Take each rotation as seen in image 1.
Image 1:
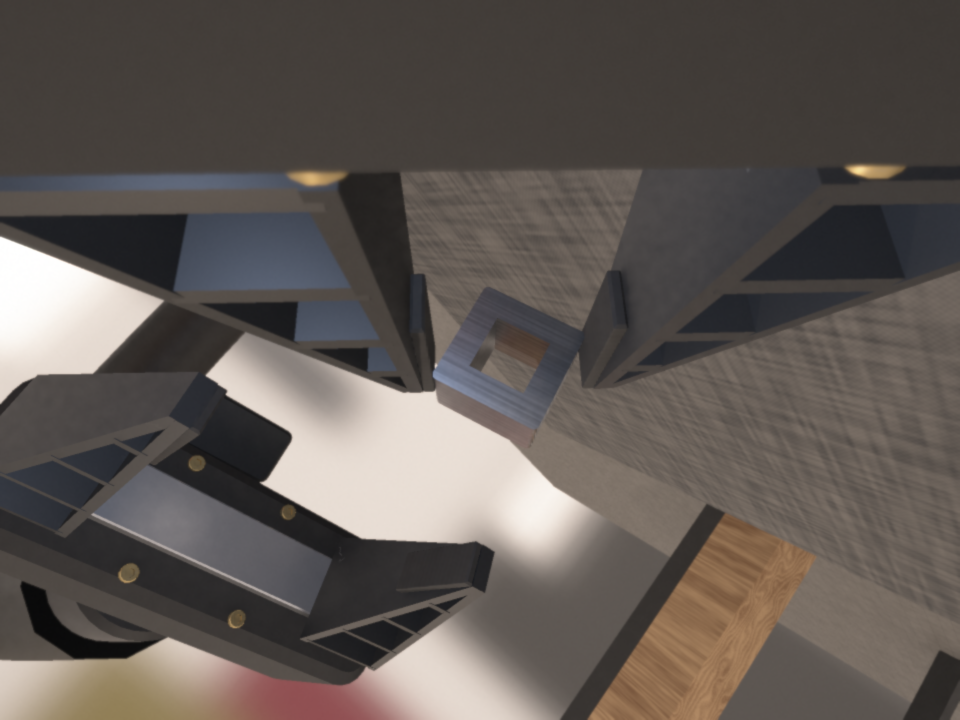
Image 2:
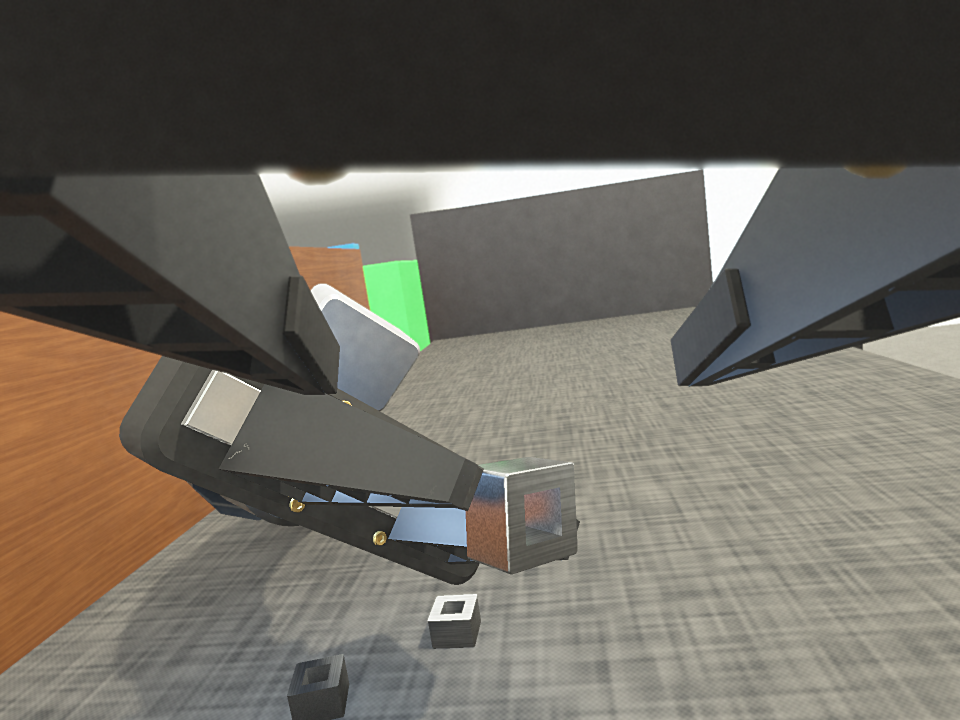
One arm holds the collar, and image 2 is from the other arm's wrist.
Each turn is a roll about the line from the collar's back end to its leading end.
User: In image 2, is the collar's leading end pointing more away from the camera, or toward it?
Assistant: Toward
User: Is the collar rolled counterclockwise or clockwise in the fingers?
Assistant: Clockwise
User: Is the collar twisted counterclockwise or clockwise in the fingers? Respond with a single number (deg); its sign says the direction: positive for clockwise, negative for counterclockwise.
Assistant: 30
